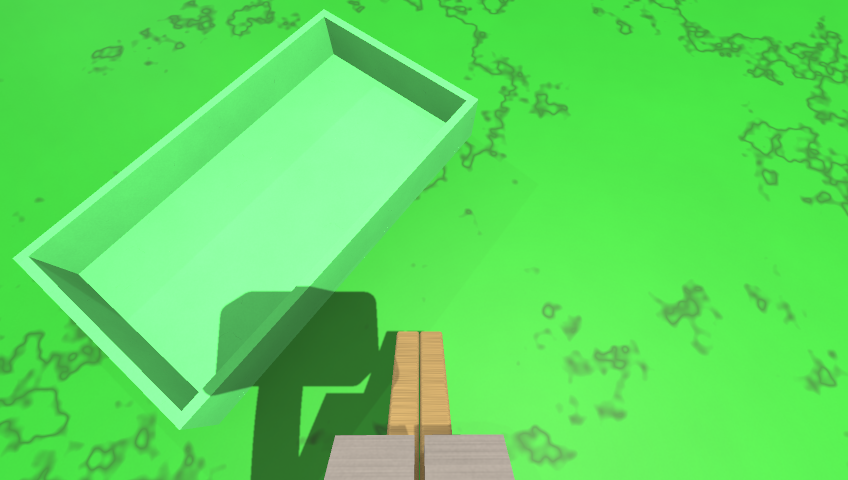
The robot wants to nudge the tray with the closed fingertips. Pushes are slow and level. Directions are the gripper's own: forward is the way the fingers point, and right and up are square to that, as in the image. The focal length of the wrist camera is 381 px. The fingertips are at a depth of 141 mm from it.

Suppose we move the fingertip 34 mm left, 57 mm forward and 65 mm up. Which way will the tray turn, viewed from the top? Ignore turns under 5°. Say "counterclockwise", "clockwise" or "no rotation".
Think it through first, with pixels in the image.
The push goes from (419, 345) to (344, 149).
In the image, it goes mostly up.
The center of mass is at (282, 192). Projected to the push's height, it's at (273, 178).
The push's line passes right of the center of mass.
Pushing up, right of the center of mass, turns it counterclockwise.
Answer: counterclockwise
